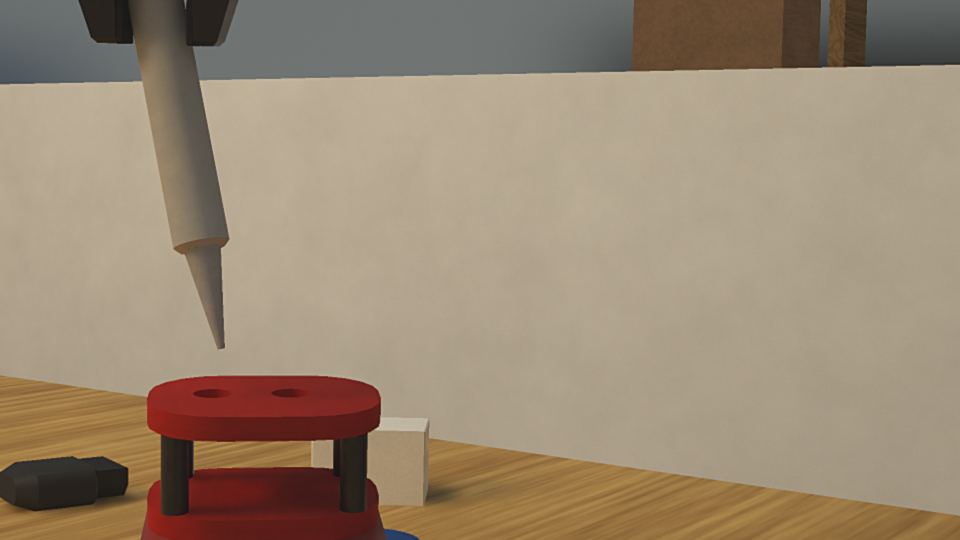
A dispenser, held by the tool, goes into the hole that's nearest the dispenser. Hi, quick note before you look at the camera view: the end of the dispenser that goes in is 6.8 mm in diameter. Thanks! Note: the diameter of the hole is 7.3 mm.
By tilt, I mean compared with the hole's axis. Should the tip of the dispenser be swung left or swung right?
It should be swung left.
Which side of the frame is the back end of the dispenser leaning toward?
Left
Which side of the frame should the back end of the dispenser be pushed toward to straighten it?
Right
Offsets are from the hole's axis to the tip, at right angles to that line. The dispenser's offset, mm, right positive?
1.5 mm
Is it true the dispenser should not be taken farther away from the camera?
No
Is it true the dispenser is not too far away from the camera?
Yes
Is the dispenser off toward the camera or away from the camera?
toward the camera
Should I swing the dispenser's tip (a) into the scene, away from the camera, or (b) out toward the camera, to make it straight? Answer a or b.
a
